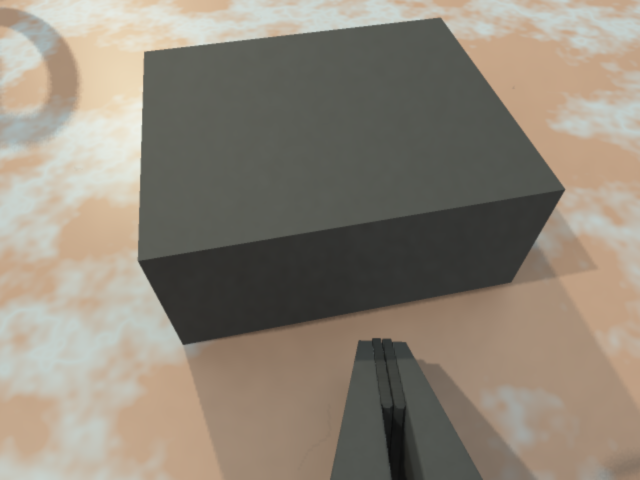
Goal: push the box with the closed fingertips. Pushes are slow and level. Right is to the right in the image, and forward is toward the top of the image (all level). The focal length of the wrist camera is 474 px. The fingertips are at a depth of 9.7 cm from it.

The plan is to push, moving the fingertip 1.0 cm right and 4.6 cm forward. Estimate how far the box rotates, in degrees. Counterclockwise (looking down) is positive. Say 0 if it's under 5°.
25

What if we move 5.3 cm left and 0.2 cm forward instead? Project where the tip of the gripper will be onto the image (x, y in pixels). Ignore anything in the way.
(123, 363)

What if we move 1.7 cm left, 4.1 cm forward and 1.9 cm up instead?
(298, 163)

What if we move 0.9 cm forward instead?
(376, 333)

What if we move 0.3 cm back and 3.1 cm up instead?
(400, 310)
